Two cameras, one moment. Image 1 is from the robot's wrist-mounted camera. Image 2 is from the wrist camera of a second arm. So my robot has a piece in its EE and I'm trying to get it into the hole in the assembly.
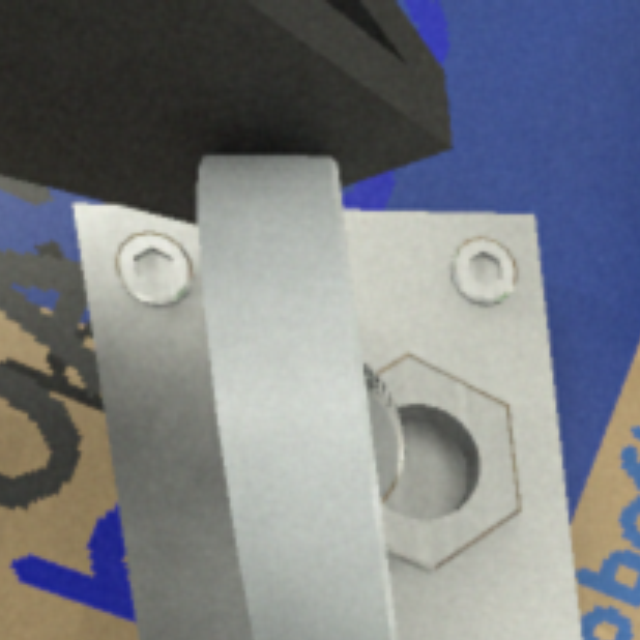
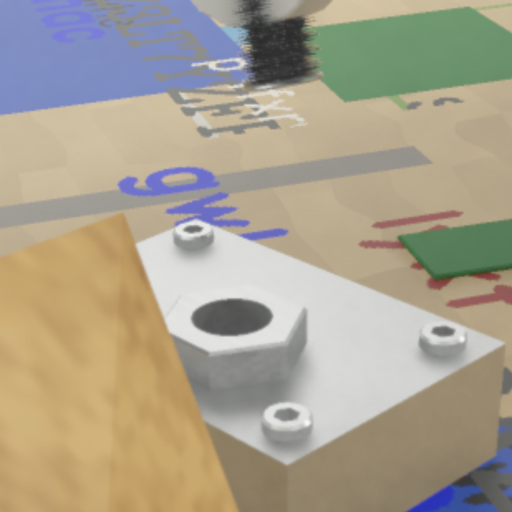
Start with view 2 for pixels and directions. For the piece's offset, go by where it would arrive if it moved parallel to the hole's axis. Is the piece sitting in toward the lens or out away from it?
out
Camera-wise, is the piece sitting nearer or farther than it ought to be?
farther
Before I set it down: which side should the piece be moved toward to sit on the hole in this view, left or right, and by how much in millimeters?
Left, 7 millimeters
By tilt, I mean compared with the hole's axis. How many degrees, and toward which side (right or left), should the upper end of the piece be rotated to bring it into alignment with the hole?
8° to the right
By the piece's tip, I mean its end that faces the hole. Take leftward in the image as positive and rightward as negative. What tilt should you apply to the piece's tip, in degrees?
8°
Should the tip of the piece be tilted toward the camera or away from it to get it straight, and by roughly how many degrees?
Away from the camera, 15°
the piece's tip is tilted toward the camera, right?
yes
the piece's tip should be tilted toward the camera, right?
no
